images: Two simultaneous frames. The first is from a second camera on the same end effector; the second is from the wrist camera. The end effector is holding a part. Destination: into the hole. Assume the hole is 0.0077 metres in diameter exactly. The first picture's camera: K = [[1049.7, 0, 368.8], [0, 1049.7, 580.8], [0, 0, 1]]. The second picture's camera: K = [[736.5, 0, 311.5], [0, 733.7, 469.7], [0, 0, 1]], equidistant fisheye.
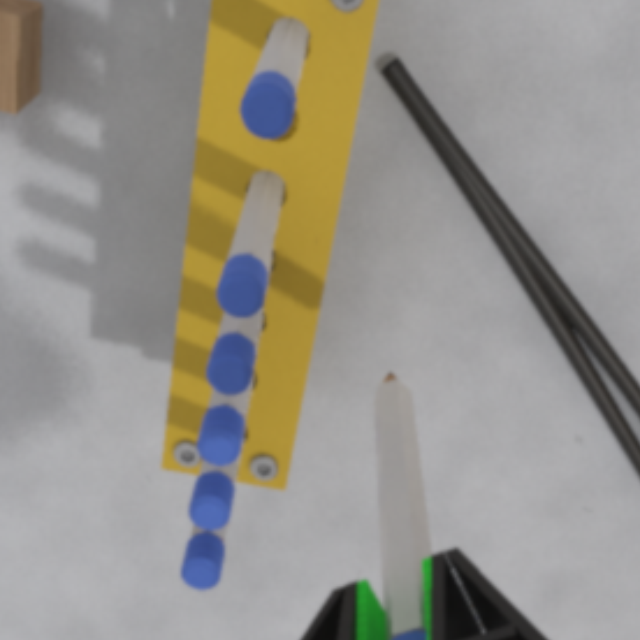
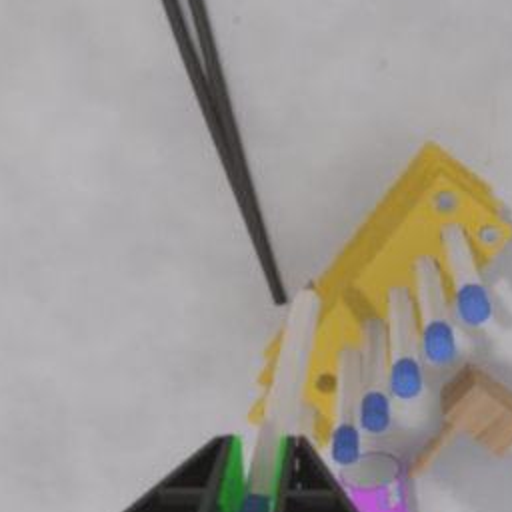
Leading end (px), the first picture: (390, 373)
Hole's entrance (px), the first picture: (277, 119)
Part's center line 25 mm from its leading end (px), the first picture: (395, 428)
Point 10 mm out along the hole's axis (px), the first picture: (273, 133)
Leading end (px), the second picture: (311, 281)
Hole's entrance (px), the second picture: (327, 383)
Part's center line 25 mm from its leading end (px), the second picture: (300, 327)
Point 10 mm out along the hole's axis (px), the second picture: (325, 400)
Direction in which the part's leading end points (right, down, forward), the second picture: [0.10, -0.66, 0.74]
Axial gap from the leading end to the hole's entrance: 20.0 mm
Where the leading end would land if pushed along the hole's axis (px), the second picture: (316, 255)
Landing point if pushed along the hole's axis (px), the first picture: (388, 331)
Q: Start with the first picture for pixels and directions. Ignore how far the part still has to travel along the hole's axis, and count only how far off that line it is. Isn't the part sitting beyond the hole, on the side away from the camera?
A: Yes
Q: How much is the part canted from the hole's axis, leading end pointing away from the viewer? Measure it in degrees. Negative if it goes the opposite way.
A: 4
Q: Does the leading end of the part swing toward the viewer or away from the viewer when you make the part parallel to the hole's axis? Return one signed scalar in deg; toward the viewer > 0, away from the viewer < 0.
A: 4
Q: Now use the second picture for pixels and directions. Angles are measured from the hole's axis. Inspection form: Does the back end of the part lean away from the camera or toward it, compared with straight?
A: The back end leans 4° away from the camera.
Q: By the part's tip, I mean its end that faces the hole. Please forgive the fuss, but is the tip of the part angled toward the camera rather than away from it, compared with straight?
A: Yes
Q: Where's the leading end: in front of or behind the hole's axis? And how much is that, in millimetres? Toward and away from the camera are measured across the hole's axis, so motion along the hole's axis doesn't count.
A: In front, 44.2 mm
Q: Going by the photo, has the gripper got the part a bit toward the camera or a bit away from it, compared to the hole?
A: A bit toward the camera, 44.2 mm.
